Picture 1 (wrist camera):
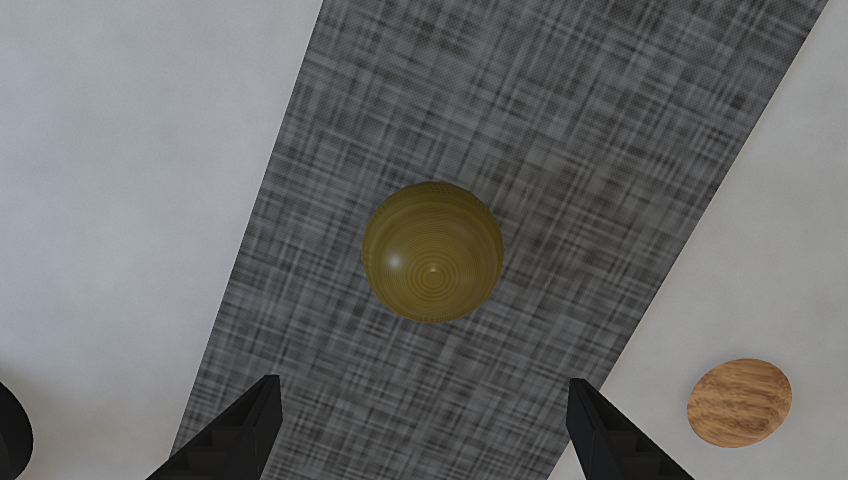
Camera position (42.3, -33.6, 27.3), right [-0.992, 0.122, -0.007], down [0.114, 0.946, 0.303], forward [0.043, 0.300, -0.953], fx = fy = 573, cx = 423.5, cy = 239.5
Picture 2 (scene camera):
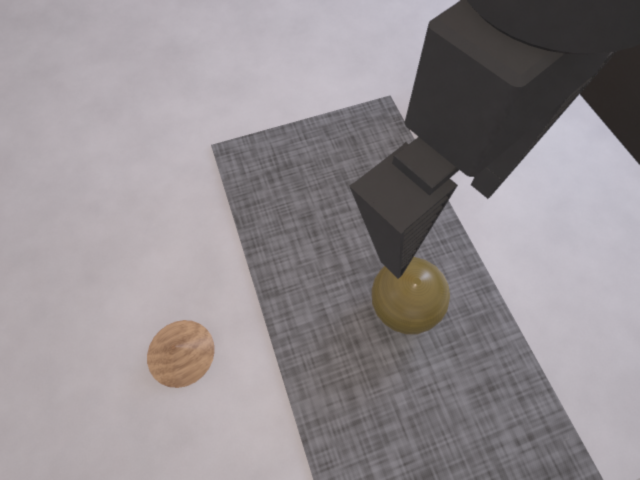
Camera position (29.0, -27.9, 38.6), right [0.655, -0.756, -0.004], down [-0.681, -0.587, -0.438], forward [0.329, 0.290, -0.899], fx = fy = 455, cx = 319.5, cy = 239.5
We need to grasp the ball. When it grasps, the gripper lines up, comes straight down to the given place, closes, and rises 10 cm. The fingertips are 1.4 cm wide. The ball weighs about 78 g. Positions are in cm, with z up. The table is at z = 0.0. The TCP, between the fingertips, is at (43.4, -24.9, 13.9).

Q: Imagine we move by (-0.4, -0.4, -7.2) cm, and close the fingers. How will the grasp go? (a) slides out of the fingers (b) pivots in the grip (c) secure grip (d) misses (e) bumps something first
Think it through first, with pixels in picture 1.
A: Open fingertips: (334, 283) and (532, 285)
Their height above the table: 6.7 cm
Way in: clear.
Between the pads: nothing. They close 0.4 cm short of it.
Answer: d

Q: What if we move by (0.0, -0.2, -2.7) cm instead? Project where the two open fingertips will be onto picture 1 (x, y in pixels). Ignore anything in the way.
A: (301, 343) and (547, 346)
